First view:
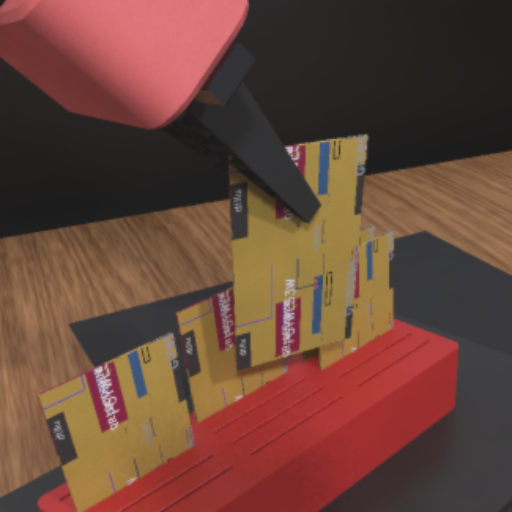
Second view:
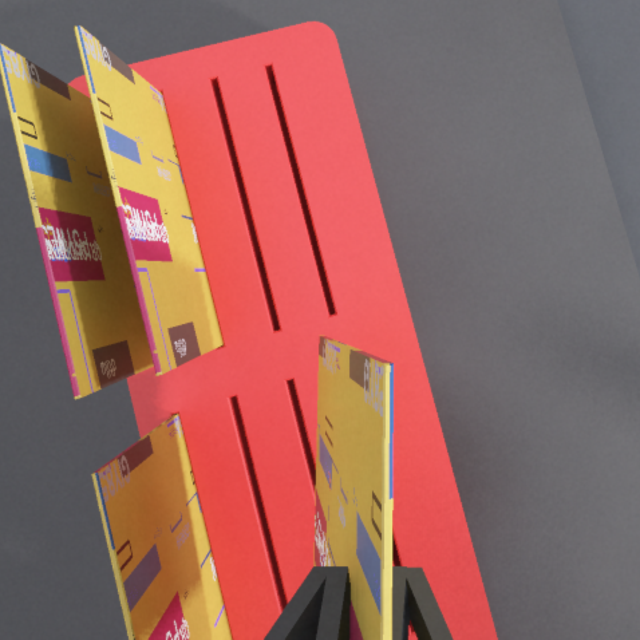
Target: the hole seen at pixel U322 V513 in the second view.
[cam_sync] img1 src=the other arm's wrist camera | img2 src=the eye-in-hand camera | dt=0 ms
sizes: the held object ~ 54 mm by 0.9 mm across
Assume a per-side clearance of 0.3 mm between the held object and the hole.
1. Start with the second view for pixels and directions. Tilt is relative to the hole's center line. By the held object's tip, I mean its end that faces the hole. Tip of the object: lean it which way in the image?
Right
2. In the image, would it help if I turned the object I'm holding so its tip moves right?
Yes
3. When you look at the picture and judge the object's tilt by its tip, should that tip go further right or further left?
The tip should go further right.
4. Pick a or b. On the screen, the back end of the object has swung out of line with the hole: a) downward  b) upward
b
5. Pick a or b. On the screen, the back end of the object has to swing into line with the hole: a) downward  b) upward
a
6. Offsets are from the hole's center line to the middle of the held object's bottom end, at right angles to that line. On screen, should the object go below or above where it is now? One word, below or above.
below
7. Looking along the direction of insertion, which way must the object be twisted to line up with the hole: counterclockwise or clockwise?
counterclockwise
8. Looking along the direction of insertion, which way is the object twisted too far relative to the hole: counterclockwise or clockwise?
clockwise
